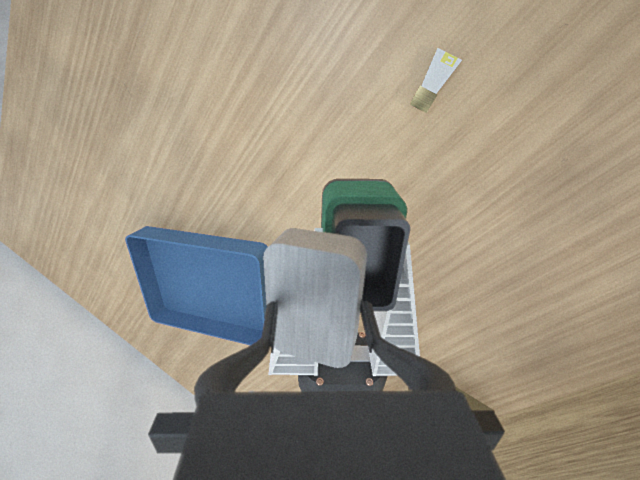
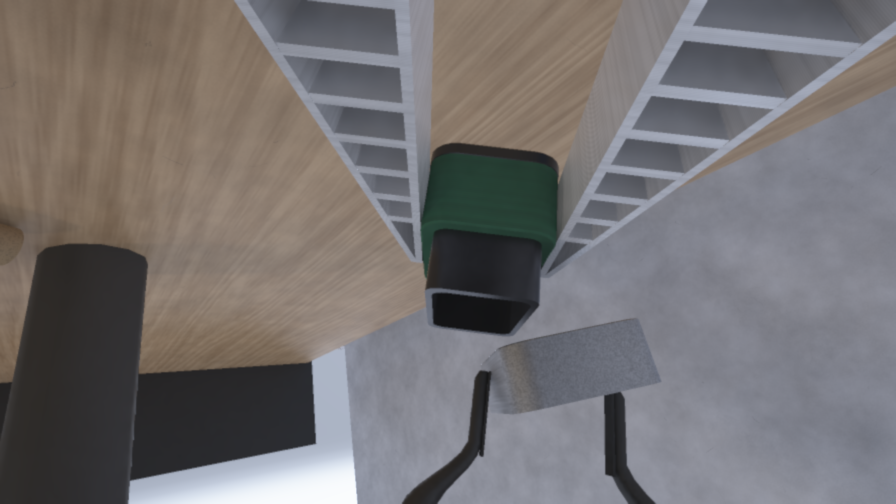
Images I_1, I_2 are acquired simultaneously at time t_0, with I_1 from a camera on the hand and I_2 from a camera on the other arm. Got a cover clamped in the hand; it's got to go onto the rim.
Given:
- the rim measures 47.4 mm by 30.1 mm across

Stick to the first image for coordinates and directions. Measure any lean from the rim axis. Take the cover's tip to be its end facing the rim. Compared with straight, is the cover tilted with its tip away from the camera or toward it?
It's tilted with its tip away from the camera.
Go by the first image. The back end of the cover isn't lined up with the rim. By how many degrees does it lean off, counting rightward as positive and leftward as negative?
-18°
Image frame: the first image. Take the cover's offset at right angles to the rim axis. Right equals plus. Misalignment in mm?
-21.4 mm
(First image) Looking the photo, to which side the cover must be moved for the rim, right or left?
Right
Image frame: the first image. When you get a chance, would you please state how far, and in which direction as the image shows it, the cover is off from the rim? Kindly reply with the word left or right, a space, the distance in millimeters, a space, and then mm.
left 21.4 mm
